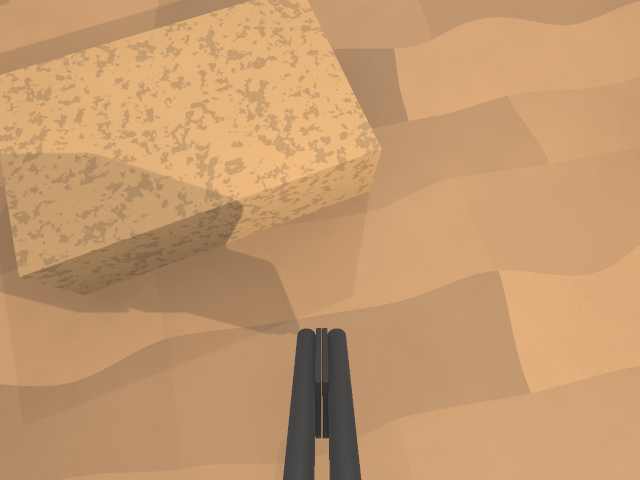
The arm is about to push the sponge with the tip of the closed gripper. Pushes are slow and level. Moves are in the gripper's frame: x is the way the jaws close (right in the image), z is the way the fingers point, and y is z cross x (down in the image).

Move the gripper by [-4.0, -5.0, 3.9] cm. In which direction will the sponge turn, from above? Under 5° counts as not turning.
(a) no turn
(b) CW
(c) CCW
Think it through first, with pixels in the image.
The push goes from [321, 353] to [193, 143].
In the image, it goes mostly up.
The center of mass is at [193, 139]. Projected to the push's height, it's at [190, 134].
The push's line passes through the center of mass.
Pushing up, through the center of mass, slides it with almost no turn.
Answer: a

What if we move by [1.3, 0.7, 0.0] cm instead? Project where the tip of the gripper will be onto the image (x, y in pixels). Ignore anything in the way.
[371, 376]
